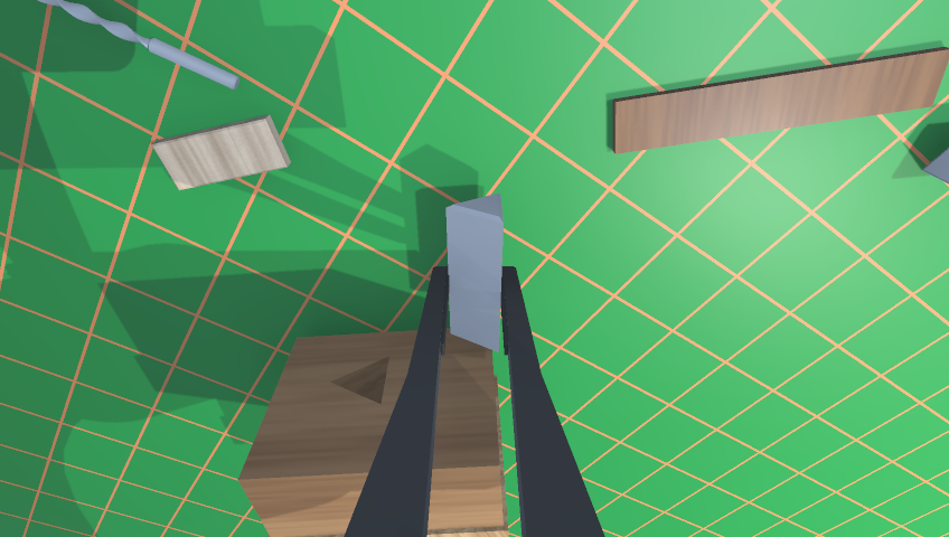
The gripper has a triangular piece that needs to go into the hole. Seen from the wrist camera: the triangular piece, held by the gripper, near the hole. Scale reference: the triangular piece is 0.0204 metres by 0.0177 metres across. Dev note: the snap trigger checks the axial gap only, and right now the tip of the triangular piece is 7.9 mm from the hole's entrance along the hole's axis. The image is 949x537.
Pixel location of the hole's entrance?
(367, 379)
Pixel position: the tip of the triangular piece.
(481, 335)
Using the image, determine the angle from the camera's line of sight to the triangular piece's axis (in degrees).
49°
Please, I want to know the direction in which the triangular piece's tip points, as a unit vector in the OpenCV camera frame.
[0.00, 0.83, 0.56]
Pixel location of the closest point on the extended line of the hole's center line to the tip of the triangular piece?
(362, 364)
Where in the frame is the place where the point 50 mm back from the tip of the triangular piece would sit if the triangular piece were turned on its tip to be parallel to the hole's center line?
(472, 218)
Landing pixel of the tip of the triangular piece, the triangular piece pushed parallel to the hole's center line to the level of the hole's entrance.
(483, 351)
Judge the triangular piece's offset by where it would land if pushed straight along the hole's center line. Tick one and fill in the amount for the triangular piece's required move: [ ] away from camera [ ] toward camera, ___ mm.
Toward camera, 3 mm
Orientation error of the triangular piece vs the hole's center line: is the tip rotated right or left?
Left
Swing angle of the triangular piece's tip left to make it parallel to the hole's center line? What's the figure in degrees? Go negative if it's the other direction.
-4
